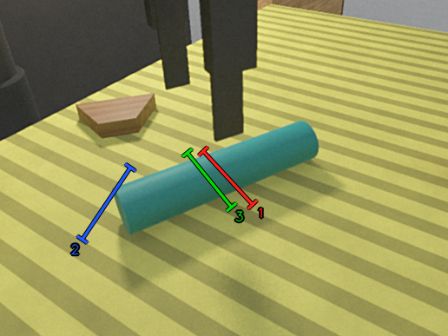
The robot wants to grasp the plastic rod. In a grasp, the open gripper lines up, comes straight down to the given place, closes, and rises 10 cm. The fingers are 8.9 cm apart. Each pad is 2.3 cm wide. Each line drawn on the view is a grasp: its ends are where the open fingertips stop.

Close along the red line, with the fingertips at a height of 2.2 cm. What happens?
It's held firmly, and lifts cleanly.
